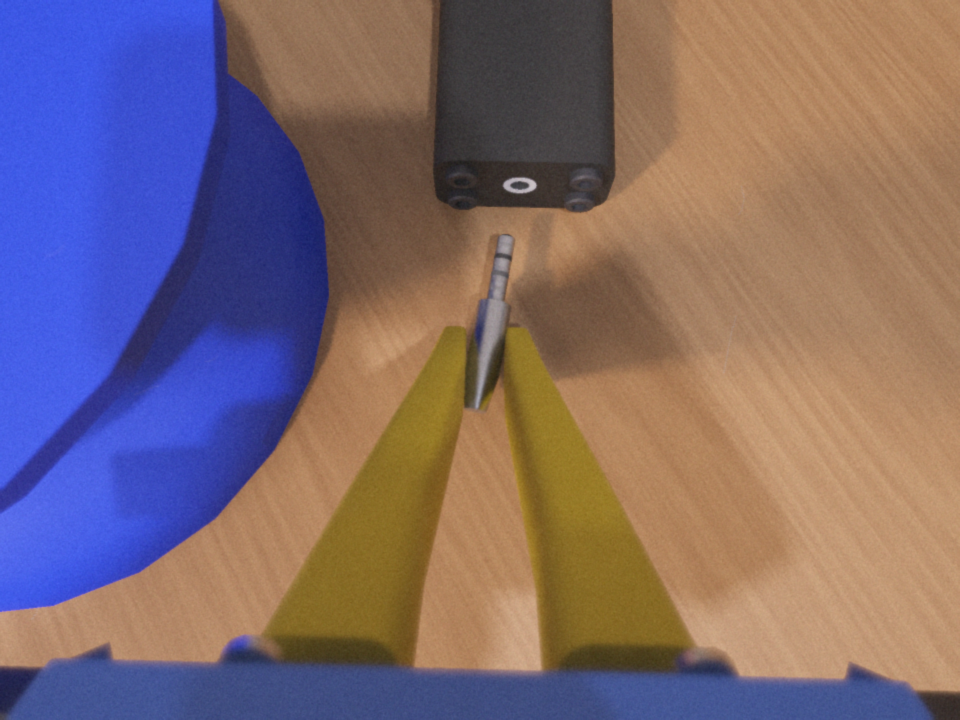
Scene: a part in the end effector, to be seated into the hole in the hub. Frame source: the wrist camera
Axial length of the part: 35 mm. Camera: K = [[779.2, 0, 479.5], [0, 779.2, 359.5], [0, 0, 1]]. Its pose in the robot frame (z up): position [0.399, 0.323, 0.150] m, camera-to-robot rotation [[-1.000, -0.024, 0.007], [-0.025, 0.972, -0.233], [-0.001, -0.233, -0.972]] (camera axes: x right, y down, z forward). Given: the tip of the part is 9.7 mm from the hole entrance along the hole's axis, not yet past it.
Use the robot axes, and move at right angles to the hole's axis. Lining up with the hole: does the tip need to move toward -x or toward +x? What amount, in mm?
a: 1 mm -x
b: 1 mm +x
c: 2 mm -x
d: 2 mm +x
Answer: c

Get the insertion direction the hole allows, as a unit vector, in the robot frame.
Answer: [0.00, -1.00, 0.00]

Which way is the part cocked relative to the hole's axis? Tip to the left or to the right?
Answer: right

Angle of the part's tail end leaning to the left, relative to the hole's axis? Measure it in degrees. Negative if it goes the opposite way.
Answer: 9

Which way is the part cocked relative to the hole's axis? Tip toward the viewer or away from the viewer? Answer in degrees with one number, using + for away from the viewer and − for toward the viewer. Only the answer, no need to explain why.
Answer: 0

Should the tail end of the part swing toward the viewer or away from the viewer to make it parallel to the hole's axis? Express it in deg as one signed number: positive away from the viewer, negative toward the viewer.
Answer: 0

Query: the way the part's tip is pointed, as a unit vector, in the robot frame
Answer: [-0.15, -0.99, 0.01]

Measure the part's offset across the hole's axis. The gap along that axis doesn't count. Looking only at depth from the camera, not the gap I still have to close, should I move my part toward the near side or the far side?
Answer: Toward the near side.
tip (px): (507, 236)
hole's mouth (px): (519, 185)
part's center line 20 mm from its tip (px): (489, 334)
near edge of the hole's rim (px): (520, 180)
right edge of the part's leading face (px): (513, 237)
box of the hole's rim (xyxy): [510, 180, 529, 189]
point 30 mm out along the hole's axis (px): (517, 335)
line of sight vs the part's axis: 68°
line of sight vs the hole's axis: 64°
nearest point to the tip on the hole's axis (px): (519, 232)
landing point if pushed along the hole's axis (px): (507, 190)
